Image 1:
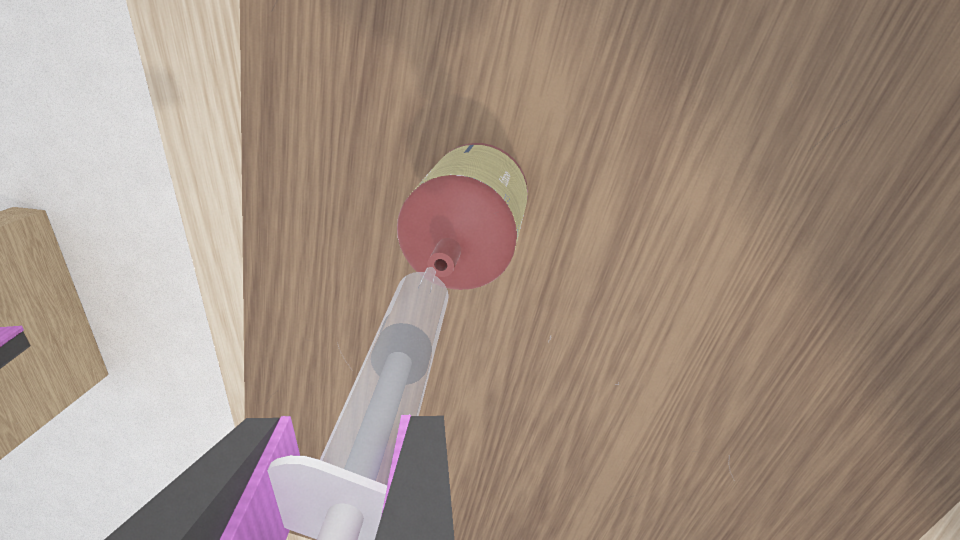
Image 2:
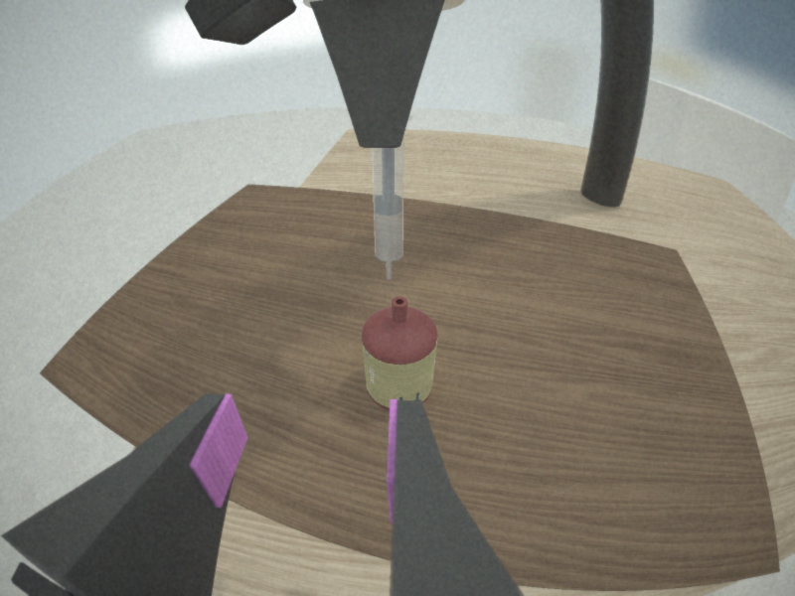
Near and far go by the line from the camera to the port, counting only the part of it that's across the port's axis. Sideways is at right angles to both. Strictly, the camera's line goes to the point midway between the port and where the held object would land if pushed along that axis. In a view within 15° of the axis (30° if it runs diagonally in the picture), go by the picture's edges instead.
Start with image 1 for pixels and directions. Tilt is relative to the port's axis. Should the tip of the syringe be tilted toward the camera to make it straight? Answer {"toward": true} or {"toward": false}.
{"toward": true}

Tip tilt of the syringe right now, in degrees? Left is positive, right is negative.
+5°

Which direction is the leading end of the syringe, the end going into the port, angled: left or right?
left

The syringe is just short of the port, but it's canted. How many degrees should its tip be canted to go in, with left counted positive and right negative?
-5°

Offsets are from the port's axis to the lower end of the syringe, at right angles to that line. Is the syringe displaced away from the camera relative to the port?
No

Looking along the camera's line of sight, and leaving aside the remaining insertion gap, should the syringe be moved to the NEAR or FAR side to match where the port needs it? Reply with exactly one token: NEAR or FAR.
FAR
